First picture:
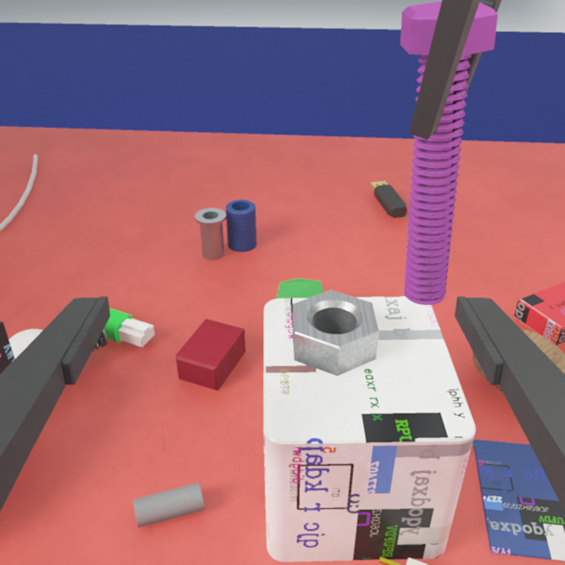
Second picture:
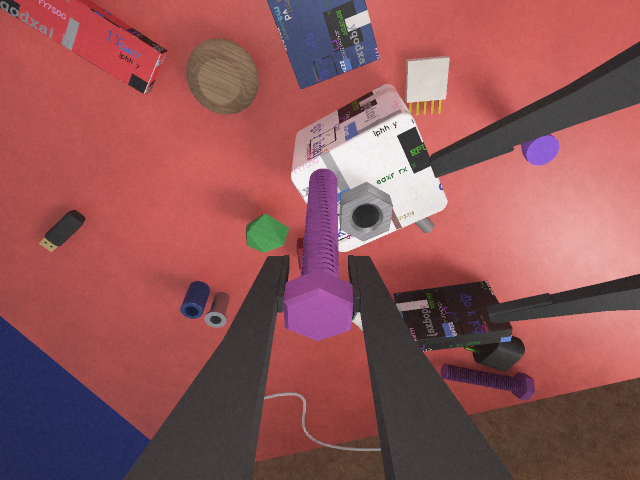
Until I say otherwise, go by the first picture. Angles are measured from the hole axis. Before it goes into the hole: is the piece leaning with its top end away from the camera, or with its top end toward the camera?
away
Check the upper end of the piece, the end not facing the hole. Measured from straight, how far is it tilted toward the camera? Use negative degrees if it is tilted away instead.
-3°
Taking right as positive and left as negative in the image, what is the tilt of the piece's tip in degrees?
3°
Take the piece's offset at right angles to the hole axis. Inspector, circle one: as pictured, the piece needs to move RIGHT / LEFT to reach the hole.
Left
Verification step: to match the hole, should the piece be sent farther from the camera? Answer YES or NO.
NO
